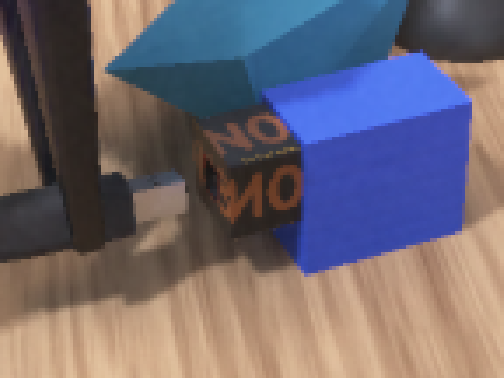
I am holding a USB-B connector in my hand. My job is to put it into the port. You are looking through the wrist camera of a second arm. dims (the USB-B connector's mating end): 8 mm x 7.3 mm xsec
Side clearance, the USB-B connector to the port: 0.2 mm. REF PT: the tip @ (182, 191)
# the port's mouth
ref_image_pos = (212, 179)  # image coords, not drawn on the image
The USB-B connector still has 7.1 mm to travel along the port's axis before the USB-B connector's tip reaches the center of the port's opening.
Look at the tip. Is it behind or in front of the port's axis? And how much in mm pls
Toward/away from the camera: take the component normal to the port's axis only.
Hard to tell from this view: somewhere between 8 mm in front and 4 mm behind. I'd look again from closer, or from another side.
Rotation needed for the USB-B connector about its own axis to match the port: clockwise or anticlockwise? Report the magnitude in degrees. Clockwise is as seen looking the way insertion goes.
Can't tell exactly from this view: probably between 36° clockwise and 7° anticlockwise. A closer look or another angle would help.
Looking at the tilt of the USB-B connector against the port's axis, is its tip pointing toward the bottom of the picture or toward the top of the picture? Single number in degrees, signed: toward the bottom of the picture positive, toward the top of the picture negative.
+3
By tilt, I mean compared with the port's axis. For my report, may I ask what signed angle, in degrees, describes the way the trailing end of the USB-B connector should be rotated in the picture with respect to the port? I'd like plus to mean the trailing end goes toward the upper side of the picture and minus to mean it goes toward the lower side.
-3°
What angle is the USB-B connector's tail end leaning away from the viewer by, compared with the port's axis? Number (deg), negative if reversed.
+3
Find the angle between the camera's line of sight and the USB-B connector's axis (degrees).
77°
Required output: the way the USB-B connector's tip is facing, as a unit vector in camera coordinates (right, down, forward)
[0.95, -0.22, 0.24]
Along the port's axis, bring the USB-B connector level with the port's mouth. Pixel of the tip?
(213, 183)
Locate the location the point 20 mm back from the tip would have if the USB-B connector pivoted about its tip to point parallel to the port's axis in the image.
(93, 214)
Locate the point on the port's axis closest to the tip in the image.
(181, 187)
